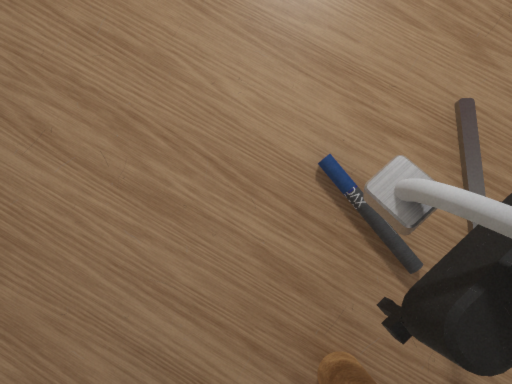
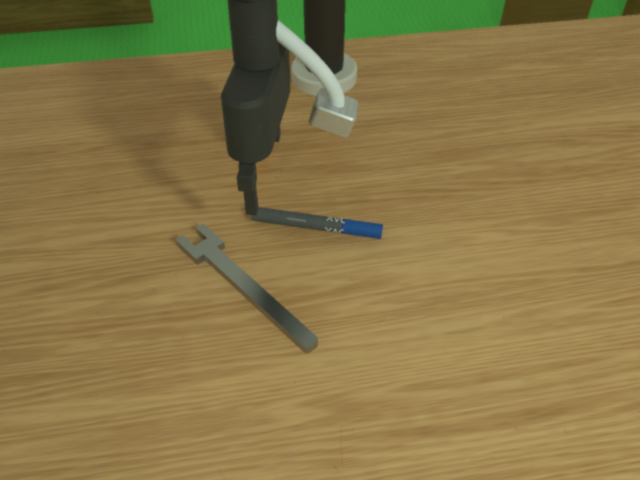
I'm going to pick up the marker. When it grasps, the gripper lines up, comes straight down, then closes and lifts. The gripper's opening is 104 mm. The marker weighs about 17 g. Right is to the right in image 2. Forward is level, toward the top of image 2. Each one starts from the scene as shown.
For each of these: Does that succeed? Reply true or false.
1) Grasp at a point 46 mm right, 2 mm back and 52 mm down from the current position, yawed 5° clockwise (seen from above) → false
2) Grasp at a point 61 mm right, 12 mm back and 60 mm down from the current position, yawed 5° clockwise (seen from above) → true
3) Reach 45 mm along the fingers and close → false
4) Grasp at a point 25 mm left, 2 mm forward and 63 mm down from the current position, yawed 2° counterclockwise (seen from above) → false
